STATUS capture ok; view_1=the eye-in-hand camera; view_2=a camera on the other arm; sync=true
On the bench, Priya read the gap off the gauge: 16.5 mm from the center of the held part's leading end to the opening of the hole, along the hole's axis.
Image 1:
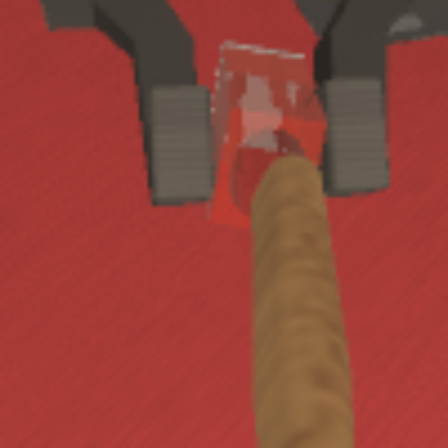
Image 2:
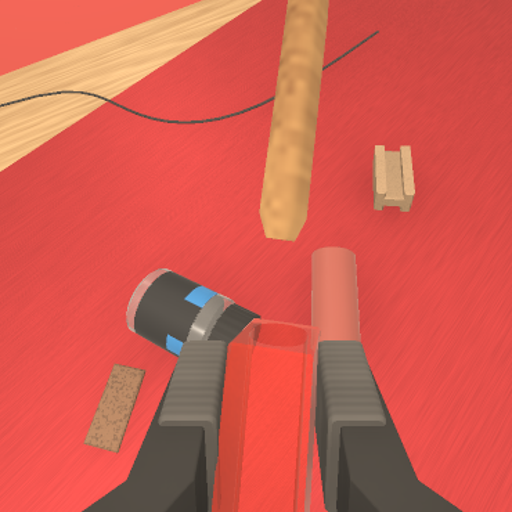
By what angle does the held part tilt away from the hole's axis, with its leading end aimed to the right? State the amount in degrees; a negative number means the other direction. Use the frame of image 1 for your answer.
3
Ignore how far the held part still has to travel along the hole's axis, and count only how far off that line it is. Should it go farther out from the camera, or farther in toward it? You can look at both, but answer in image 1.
Farther out from the camera, 5.0 mm.
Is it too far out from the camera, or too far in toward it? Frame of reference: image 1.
Too far in toward the camera, 5.0 mm.
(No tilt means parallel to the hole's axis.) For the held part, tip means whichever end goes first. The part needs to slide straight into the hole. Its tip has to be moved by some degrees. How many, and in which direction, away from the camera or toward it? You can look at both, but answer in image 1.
3 degrees, away from the camera.
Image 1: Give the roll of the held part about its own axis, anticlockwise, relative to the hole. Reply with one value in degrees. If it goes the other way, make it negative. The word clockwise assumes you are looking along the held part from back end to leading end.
-16
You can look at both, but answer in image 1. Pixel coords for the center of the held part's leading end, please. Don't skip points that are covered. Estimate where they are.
[285, 180]
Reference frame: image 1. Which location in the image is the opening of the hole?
[267, 174]
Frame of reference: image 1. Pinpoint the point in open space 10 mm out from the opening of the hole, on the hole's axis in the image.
[272, 201]
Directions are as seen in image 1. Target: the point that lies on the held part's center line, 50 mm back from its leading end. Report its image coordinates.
[304, 421]
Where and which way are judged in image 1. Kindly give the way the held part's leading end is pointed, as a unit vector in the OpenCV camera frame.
[0.03, -0.25, 0.97]
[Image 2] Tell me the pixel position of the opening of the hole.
[279, 333]
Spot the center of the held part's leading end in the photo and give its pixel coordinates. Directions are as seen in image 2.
[280, 239]
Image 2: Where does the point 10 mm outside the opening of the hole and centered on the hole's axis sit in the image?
[283, 275]
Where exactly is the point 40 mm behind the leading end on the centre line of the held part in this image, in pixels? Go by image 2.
[305, 32]
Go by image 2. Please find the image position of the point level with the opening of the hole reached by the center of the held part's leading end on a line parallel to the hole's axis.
[272, 342]
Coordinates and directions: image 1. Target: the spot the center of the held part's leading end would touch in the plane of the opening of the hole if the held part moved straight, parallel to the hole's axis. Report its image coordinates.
[276, 138]
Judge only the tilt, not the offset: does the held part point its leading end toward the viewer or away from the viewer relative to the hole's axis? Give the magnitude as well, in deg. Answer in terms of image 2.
toward, 3 degrees
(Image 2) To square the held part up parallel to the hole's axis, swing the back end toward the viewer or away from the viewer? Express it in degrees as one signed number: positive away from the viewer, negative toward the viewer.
-3
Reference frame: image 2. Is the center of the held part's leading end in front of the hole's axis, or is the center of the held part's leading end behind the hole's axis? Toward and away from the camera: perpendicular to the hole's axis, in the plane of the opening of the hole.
in front
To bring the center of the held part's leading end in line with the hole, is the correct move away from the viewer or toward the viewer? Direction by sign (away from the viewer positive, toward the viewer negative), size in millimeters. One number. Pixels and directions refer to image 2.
5.3
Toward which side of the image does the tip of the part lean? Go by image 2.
Left
